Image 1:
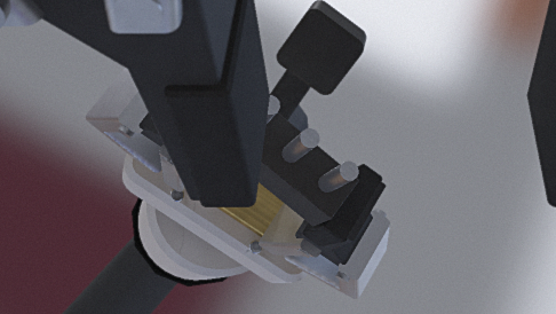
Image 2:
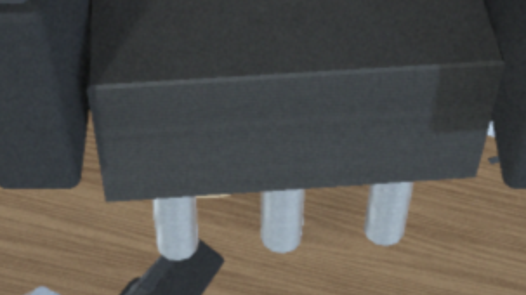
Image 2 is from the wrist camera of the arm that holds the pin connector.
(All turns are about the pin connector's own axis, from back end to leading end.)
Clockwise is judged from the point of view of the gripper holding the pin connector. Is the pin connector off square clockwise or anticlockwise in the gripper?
Anticlockwise

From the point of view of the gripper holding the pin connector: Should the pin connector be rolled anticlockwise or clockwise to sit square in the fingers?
Clockwise

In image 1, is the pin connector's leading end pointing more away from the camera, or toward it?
Toward
